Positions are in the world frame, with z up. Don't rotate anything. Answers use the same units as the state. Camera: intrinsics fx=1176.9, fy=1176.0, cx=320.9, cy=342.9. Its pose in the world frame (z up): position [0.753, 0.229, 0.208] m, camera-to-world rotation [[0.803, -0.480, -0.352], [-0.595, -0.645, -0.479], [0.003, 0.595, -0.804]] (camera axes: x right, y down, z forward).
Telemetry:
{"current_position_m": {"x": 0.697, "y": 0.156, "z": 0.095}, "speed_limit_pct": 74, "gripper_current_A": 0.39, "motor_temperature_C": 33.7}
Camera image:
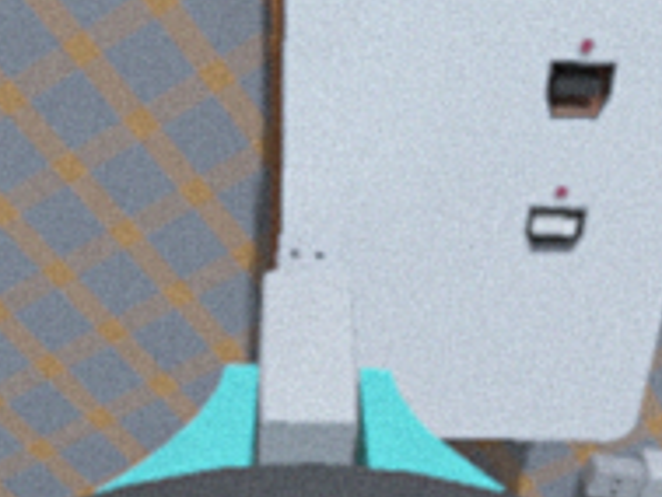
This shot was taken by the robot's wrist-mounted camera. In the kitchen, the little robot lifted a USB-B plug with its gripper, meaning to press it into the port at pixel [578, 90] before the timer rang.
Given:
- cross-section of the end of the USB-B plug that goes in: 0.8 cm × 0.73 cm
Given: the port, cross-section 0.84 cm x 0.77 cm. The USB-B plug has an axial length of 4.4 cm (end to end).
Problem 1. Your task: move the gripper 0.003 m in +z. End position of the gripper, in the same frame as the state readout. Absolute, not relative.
{"x": 0.697, "y": 0.156, "z": 0.098}
